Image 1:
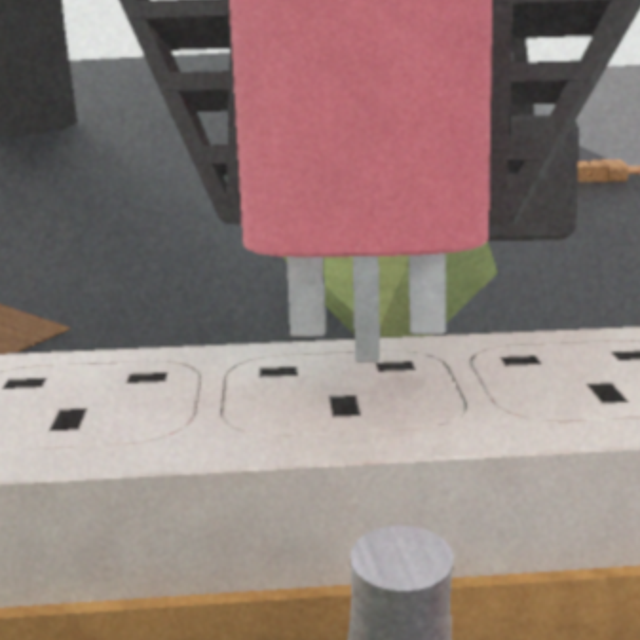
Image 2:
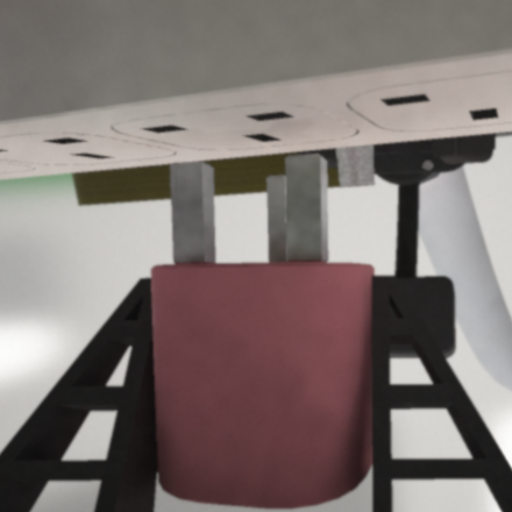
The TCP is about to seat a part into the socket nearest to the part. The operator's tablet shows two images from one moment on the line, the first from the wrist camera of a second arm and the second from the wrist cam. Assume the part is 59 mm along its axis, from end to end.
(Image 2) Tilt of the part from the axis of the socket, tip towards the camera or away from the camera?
away

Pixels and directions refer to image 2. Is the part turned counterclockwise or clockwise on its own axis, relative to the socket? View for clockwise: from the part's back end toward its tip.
clockwise

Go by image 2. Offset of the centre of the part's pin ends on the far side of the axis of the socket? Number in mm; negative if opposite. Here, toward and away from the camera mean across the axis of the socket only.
-2.3

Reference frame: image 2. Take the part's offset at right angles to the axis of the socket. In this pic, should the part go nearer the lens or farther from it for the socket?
Farther
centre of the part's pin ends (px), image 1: (367, 345)
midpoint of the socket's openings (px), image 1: (341, 388)
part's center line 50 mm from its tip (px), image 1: (361, 42)
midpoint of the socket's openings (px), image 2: (244, 132)
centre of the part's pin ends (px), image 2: (268, 171)
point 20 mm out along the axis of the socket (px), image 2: (252, 233)
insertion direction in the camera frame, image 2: [-0.04, -0.99, -0.16]
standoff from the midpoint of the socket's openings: 7.9 mm
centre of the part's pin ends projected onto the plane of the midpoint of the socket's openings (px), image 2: (265, 129)
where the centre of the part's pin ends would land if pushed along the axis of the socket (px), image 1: (368, 387)
